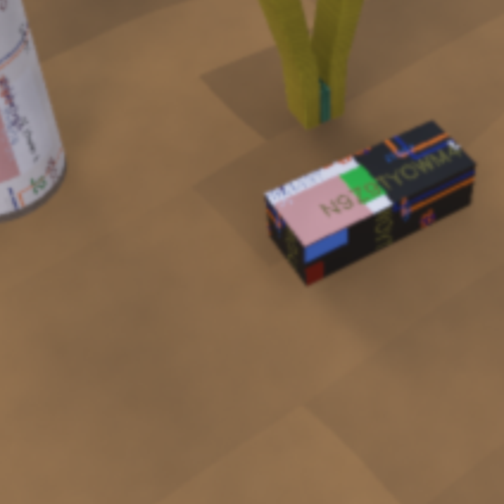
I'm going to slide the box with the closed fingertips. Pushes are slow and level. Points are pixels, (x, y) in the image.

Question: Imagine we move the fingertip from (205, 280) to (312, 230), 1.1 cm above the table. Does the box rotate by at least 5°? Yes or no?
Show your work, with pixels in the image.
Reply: In the image, it goes mostly right.
The center of mass is at (372, 199).
The push's line passes through the center of mass.
Pushing right, through the center of mass, slides it with almost no turn.
Answer: No
